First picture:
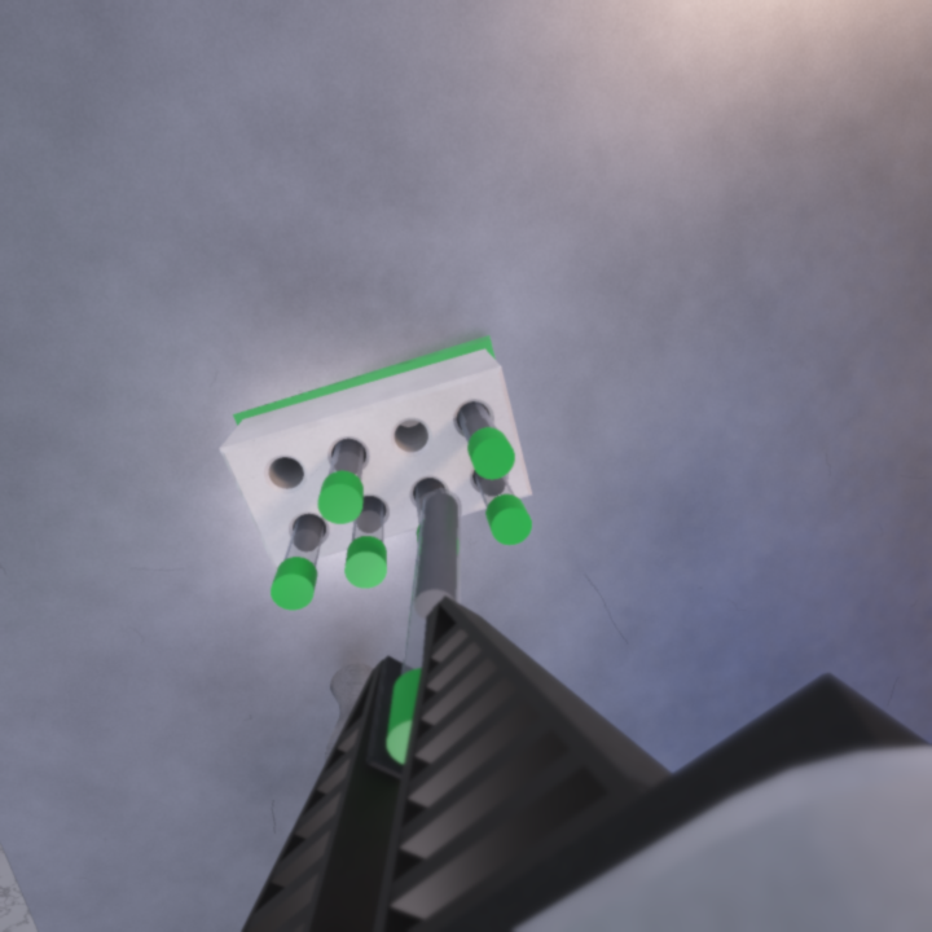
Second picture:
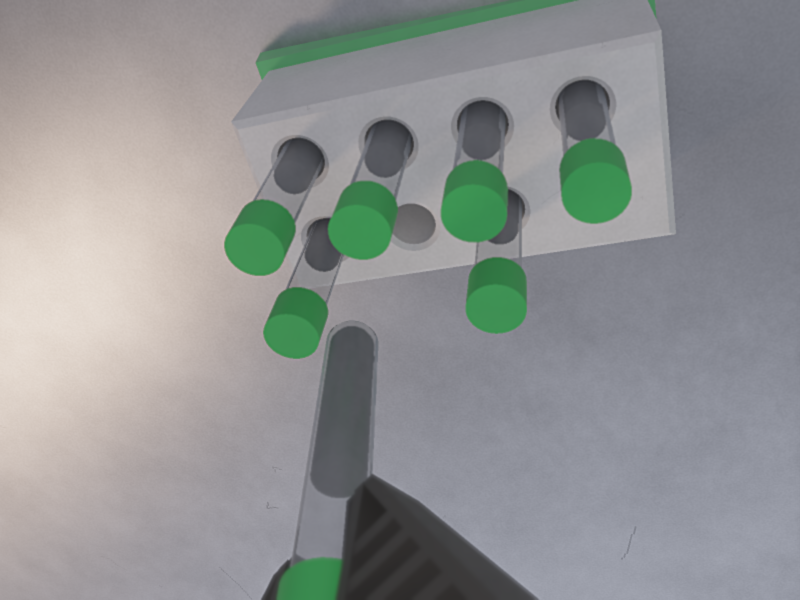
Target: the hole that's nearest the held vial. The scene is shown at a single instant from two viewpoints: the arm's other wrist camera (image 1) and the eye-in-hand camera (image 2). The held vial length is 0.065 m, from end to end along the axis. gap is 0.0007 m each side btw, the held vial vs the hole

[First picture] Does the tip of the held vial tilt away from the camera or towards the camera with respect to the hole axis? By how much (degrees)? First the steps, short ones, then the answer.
Tip at (442, 503)
30 mm back along its center line: (436, 584)
If it were straight, that would be at (455, 567)
The difference has a component of 14.9 px away from the camera
At about 4.36 px/mm, that's 14.9 / 4.36 = 3.4 mm
Its tail end leans asin(3.4 / 30) = 7° that way, so its tip points towards the camera
Answer: Towards, 7°
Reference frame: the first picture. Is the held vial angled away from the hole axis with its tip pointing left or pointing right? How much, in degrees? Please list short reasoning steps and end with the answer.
Tip at (442, 503)
30 mm back along its center line: (436, 584)
If it were straight, that would be at (455, 567)
The difference has a component of 21.7 px left
At about 5.08 px/mm, that's 21.7 / 5.08 = 4.3 mm
Its tail end leans asin(4.3 / 30) = 8° that way, so its tip points right
Answer: Right, 8°
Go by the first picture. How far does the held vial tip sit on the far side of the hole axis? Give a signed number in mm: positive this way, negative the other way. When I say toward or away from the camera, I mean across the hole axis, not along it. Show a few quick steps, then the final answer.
The first picture: tip at (442, 503), hole at (411, 437)
The second picture: tip at (352, 340), hole at (411, 226)
Let g be the gap along the axis, d the offset away from the first picture's camera, and s the offset to the right in the first picture
s ≈ 5.2 mm
In the first picture it looks 16.9 mm out along the axis: 0.31 g + 0.95 d - 0.04 s = 16.9
In the second picture it looks 22.3 mm out along the axis: 0.52 g - 0.81 d + 0.26 s = 22.3
Solving: g = 45.3 mm, d = 3.2 mm
Answer: 3.2
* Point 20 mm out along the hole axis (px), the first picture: (414, 459)
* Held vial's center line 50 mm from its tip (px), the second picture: (331, 552)
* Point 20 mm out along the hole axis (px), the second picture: (400, 275)
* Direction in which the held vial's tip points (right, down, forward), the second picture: [0.00, -0.48, 0.88]
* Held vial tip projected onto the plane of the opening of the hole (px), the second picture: (387, 215)
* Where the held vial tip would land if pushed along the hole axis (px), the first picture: (429, 444)
